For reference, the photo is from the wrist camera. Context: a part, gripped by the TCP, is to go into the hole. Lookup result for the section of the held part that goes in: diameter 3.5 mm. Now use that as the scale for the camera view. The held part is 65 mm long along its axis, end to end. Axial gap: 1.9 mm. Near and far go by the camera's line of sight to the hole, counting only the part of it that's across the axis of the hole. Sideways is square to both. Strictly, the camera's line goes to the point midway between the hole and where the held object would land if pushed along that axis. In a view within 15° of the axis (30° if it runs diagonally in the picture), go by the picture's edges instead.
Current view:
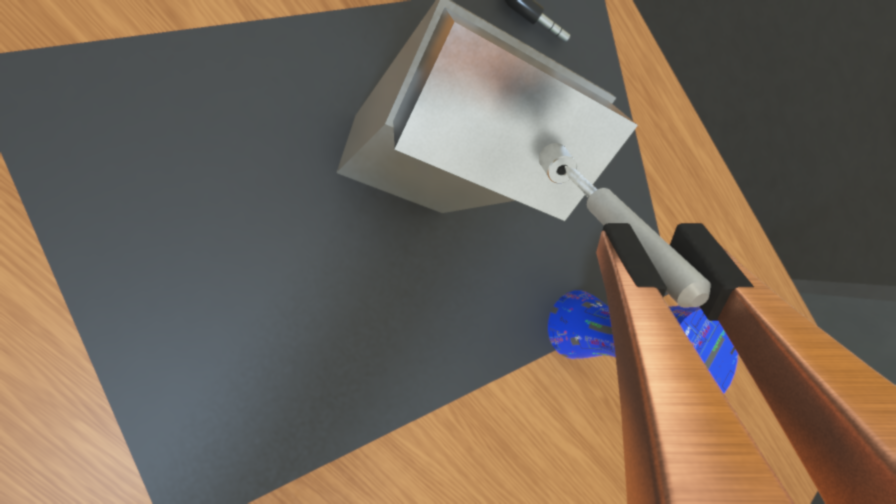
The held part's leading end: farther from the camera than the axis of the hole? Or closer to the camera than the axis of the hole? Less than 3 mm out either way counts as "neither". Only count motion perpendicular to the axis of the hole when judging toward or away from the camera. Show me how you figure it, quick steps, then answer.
Tip at (565, 166), hole at (562, 170)
Gap along the axis ≈ 1.9 mm
Pushed straight in, it lands at (563, 164)
Its miss has a component of 4.7 px closer to the camera
Scale that way ≈ 2.49 px/mm
Offset = 4.7 / 2.49 = 1.9 mm
Answer: neither

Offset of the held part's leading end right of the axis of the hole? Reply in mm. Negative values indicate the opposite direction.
1.4

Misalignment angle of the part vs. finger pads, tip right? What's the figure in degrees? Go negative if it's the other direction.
-14

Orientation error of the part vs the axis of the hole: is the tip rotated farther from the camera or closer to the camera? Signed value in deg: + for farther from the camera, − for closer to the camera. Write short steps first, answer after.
If it were straight, the part would be seen about 34° from end-on
It's seen about 39° from end-on
Its rear end leans 39 - 34 = 5° farther from the camera, so its tip points closer to the camera
Answer: -5

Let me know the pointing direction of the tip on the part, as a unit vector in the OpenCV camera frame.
[-0.24, -0.59, 0.77]

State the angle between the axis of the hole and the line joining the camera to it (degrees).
34

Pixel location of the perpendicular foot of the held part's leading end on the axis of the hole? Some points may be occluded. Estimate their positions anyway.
(564, 173)

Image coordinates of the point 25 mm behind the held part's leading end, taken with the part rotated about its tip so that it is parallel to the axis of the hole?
(594, 206)
